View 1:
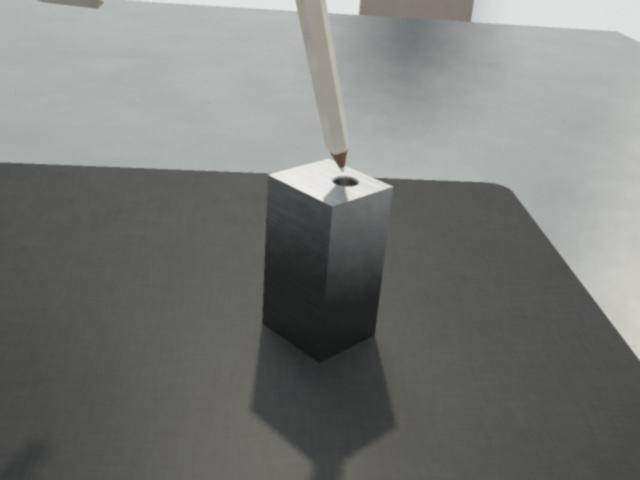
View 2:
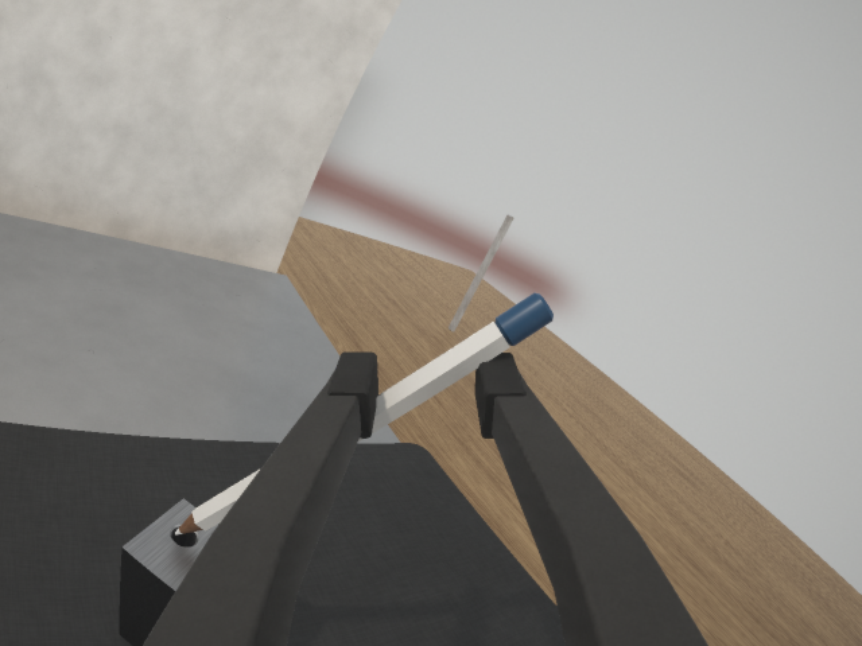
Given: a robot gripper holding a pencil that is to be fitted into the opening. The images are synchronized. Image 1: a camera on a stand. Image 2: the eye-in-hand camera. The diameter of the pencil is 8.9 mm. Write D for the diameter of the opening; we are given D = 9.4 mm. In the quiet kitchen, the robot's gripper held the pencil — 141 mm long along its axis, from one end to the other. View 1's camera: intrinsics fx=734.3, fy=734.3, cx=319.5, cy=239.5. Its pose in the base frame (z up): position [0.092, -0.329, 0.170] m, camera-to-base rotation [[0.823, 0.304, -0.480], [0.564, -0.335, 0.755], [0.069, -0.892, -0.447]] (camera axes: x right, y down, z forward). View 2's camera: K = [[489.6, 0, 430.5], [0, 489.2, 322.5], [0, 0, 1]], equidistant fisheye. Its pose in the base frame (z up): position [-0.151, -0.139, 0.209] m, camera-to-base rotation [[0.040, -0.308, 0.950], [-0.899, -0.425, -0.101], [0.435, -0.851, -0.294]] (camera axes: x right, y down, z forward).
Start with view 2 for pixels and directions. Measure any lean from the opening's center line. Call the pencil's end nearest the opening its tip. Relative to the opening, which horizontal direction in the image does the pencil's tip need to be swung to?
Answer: Right
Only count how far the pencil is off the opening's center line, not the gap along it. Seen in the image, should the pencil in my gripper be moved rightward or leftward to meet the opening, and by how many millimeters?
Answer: Rightward, 3.2 mm
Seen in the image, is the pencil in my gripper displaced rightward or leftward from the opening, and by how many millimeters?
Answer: Leftward, 3.2 mm
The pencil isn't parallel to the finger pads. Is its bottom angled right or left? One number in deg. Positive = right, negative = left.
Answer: -56
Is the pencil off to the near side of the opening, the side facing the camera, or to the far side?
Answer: near
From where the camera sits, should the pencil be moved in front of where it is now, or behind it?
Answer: behind
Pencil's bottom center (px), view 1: (342, 171)
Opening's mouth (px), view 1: (345, 181)
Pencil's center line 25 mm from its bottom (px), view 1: (334, 126)
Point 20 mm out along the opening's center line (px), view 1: (350, 130)
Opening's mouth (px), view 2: (184, 535)
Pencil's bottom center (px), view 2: (175, 533)
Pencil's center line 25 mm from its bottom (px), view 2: (222, 506)
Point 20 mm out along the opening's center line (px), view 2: (192, 498)
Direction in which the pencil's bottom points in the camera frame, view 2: [-0.83, 0.54, 0.11]
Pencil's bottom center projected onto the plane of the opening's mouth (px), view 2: (174, 537)
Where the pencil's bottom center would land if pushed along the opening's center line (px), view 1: (342, 177)
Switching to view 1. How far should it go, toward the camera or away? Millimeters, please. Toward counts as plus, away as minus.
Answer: +3.6 mm
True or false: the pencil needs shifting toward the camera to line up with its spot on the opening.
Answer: True
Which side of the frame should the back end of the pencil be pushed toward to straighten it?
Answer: Right
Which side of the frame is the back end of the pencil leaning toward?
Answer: Left
